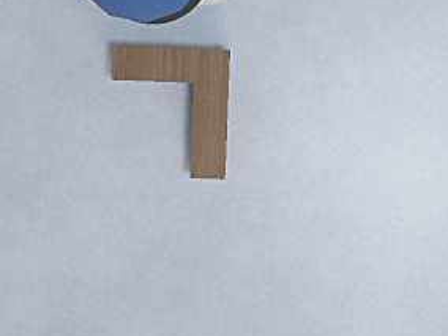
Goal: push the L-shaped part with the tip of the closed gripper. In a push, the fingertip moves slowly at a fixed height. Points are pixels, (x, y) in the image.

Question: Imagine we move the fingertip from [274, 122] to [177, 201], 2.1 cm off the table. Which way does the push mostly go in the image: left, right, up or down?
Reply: left

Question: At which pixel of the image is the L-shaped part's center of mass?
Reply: [188, 93]

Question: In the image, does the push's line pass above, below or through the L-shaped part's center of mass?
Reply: Below it

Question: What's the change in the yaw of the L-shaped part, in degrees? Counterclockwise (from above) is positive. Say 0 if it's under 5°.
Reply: -26
